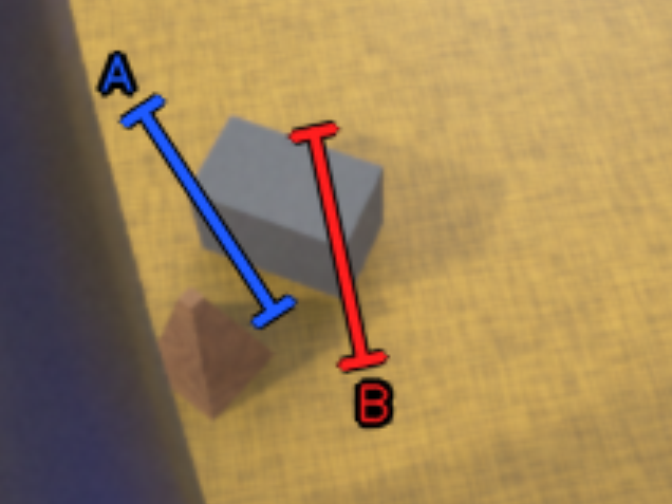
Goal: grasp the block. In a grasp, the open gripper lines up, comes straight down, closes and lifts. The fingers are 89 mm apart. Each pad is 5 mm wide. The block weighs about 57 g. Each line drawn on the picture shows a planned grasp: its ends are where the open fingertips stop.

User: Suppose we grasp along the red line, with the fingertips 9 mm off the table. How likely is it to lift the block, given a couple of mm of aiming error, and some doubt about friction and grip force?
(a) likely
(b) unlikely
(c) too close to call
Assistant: a
